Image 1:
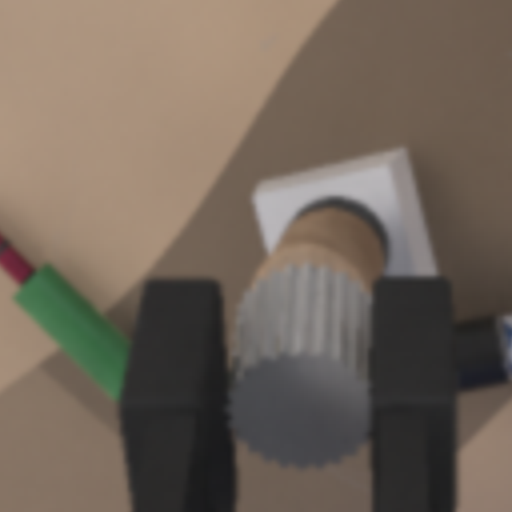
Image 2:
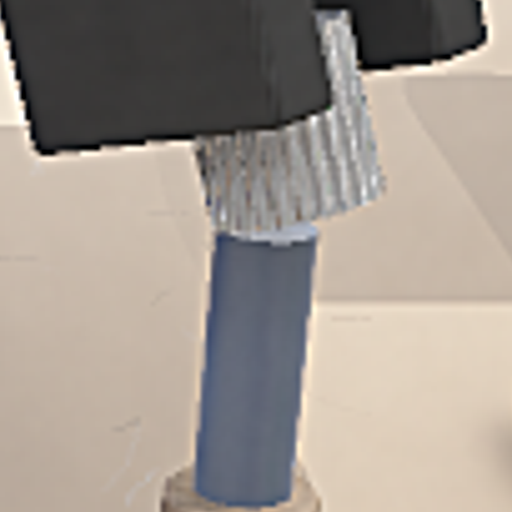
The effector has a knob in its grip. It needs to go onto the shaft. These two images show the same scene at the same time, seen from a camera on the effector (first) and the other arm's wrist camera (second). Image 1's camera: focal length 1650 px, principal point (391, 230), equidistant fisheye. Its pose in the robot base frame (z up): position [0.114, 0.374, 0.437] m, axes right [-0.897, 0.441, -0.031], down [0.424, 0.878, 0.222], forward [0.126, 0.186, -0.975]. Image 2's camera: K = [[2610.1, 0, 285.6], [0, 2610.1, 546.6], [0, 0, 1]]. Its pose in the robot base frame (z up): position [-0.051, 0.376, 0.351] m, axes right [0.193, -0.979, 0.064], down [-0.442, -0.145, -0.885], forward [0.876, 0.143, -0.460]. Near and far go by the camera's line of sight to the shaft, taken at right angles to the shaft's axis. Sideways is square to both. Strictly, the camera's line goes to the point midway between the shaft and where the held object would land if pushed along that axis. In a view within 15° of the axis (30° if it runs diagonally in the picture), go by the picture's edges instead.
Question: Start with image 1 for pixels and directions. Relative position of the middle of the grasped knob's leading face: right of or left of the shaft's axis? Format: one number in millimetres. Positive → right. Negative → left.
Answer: 1.0
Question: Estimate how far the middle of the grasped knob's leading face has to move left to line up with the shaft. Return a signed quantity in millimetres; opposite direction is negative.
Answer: 1.0
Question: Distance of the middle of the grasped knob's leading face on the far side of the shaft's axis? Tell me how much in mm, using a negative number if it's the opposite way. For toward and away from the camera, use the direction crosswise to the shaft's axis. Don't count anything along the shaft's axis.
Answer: -7.4
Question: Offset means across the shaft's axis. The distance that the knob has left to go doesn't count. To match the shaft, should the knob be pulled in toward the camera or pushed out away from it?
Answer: Pushed out
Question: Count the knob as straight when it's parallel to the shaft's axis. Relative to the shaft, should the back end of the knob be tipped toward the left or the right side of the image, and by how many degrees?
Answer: Toward the left side, 13 degrees
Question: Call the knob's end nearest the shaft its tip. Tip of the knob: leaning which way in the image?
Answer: Left
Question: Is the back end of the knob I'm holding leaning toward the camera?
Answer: No.
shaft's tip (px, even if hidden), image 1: (274, 367)
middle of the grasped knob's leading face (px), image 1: (308, 322)
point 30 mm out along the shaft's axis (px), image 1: (216, 475)
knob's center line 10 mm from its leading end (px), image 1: (304, 382)
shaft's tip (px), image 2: (266, 226)
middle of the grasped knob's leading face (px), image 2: (299, 209)
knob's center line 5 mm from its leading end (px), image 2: (285, 149)
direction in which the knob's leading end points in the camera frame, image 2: [0.22, 0.93, 0.29]
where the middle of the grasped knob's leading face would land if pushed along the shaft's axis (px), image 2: (294, 254)
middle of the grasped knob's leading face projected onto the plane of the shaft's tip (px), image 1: (313, 311)
